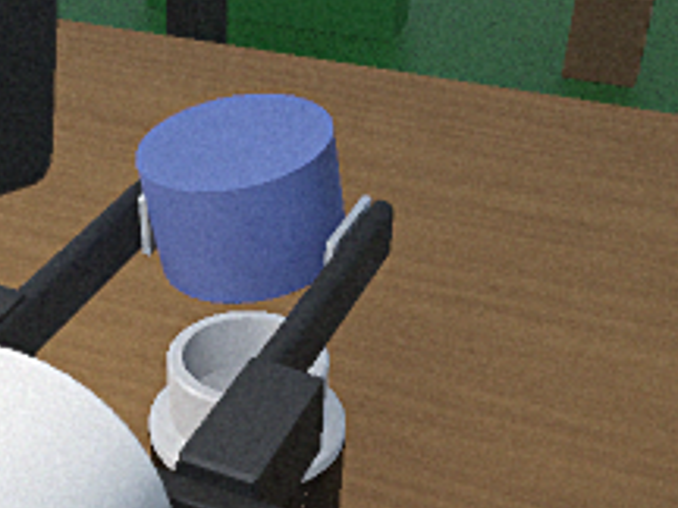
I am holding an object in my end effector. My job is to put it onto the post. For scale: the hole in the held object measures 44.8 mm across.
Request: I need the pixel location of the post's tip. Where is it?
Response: (248, 354)

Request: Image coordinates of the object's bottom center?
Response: (254, 249)

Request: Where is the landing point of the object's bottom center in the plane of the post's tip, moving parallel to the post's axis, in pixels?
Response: (252, 356)

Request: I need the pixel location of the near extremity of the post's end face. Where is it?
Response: (247, 403)

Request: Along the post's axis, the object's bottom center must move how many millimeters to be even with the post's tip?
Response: 34 mm

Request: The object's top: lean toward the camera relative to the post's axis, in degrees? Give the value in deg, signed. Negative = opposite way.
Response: 1.7

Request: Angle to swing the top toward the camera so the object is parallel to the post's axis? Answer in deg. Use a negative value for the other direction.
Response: -1.7

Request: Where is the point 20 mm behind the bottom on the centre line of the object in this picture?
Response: (241, 179)

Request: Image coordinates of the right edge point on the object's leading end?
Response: (347, 236)

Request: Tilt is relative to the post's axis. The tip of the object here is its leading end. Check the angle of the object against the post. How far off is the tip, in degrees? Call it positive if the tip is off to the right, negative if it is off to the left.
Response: +9.8°

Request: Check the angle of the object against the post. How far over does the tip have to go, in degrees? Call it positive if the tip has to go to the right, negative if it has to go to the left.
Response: -9.8°

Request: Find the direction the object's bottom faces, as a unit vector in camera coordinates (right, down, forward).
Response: [0.17, 0.77, 0.61]

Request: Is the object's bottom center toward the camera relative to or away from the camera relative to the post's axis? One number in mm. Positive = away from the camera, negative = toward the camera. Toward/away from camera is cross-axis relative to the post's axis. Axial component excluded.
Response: -1
